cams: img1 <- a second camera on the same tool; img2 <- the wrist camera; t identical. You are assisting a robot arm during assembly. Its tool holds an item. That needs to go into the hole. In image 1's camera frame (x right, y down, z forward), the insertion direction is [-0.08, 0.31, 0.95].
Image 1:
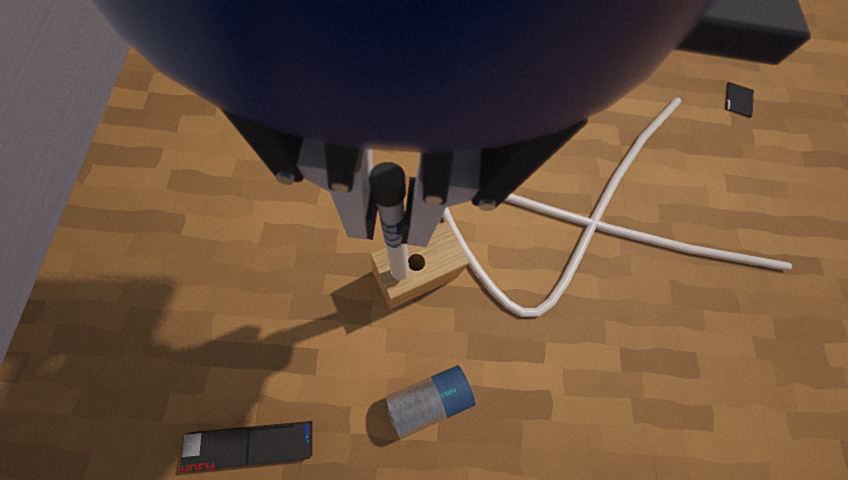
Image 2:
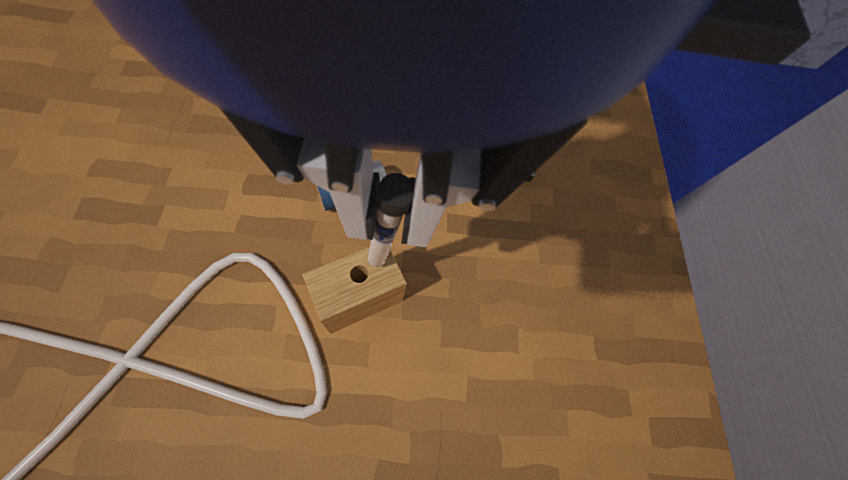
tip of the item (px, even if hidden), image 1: (399,271)
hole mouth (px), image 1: (416,262)
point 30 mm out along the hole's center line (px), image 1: (420,248)
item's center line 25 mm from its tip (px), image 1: (397,256)
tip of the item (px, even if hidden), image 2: (376,258)
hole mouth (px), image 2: (359,274)
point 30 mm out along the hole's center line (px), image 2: (356,256)
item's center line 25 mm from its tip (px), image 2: (379,247)
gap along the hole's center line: 6 mm
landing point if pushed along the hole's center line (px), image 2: (376,262)
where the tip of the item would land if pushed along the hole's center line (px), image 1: (399,274)
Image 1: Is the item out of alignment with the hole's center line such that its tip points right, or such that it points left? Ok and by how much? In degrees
5° right
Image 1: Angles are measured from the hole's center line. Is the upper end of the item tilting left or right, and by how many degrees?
Left, 5 degrees
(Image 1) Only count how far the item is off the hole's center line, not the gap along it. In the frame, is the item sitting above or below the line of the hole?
Below
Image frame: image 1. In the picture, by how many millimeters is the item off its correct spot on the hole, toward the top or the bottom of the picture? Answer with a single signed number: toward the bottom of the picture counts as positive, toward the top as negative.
+7 mm
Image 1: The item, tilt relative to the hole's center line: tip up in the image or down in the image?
down
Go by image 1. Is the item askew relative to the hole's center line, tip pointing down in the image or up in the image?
down
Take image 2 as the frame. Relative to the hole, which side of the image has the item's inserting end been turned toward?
Left
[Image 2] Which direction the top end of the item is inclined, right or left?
It is inclined to the right.
